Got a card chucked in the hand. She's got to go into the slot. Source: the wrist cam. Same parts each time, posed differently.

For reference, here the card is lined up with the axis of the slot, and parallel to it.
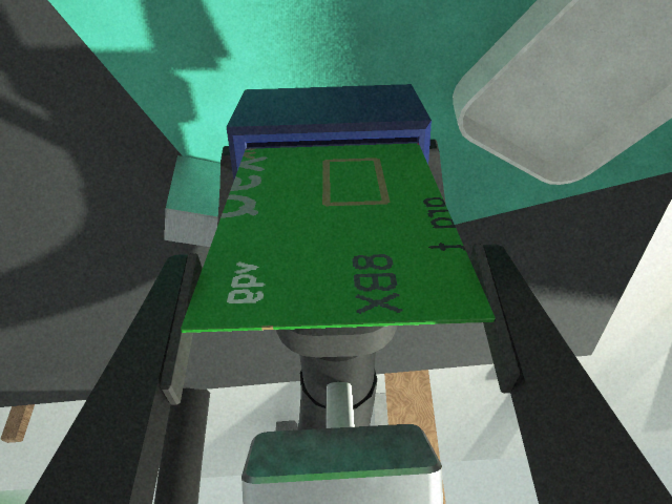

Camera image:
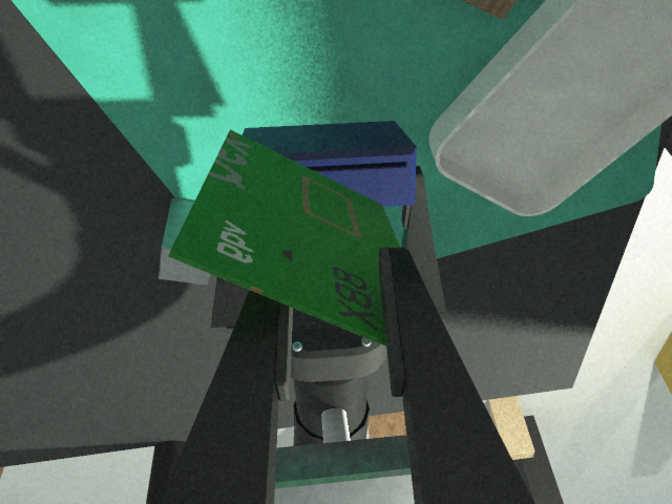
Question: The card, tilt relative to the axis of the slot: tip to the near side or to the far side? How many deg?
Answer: 0 degrees
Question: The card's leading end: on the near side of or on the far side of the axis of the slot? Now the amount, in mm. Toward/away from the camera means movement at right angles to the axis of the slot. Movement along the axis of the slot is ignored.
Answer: 6.4 mm to the near side
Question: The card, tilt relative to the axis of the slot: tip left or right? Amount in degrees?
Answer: 0 degrees

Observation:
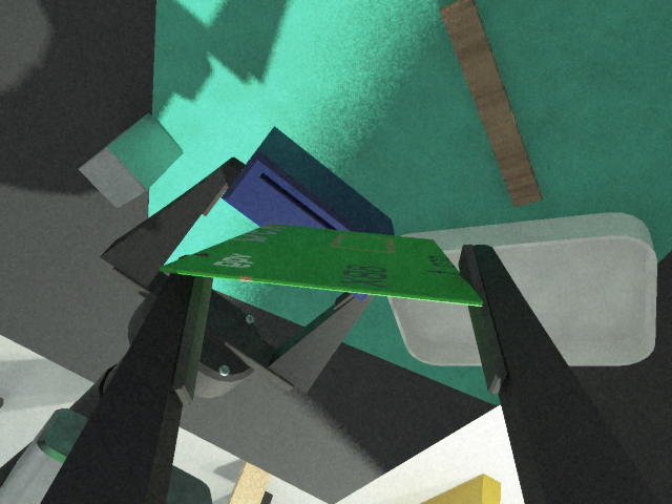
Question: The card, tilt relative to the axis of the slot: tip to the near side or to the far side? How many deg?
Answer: 15 degrees to the far side
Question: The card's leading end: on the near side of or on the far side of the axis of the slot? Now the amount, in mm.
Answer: 2.0 mm to the near side
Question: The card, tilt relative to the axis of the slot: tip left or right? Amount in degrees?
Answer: 5 degrees right

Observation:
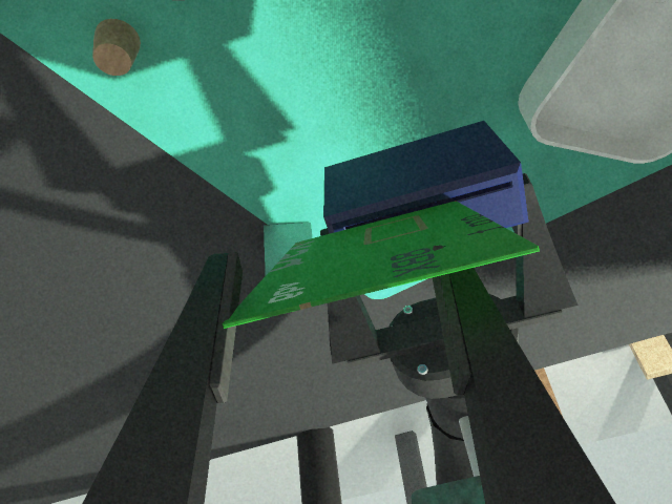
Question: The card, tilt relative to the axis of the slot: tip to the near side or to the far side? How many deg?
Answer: 21 degrees to the far side
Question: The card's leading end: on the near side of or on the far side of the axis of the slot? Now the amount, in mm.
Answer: 0.3 mm to the far side

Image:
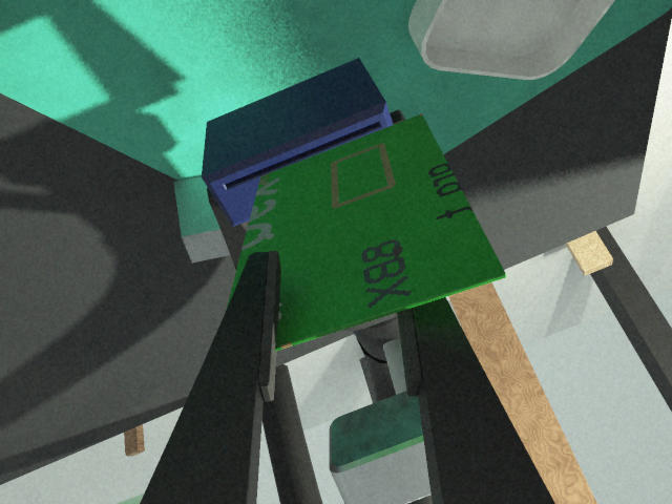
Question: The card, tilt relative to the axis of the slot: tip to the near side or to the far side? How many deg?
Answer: 7 degrees to the far side
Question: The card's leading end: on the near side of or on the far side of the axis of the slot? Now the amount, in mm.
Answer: 3.2 mm to the near side
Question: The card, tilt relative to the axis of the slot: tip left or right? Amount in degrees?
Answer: 6 degrees right

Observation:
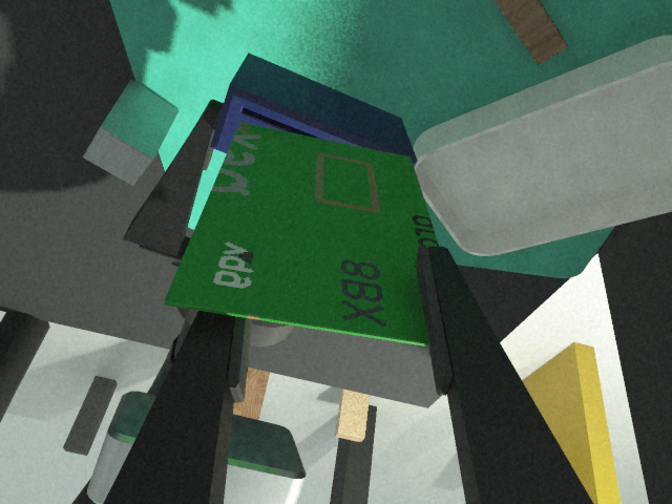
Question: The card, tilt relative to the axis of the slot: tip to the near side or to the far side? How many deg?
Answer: 1 degree to the near side
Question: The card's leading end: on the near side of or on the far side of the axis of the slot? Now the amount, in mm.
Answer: 2.7 mm to the near side
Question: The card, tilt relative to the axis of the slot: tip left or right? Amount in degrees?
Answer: 0 degrees

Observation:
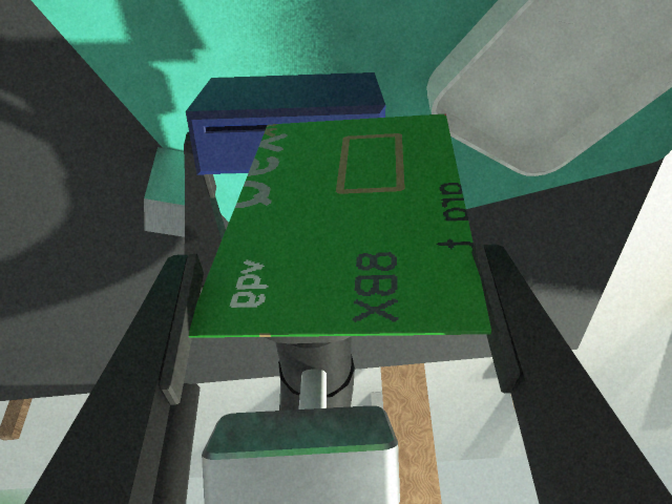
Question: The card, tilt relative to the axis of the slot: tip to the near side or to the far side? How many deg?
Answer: 8 degrees to the near side
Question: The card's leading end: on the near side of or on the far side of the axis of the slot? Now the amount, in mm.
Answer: 6.5 mm to the near side
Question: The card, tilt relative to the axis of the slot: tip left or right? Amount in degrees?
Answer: 5 degrees right

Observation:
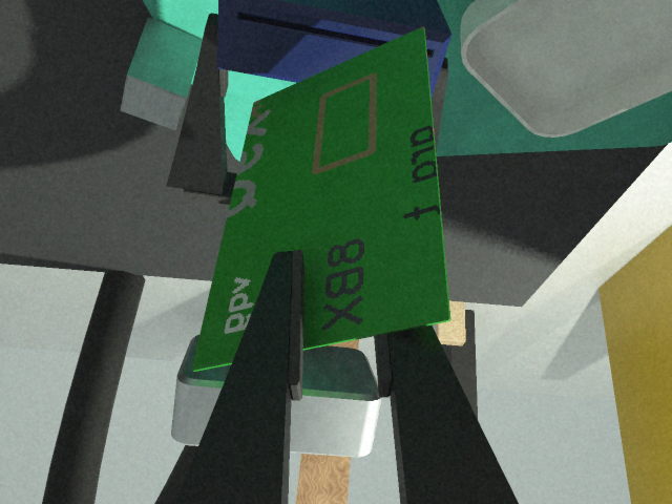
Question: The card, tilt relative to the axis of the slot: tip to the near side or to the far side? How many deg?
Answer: 12 degrees to the near side
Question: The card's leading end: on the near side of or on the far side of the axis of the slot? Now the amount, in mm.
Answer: 7.1 mm to the far side
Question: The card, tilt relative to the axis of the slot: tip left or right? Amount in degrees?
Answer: 2 degrees right
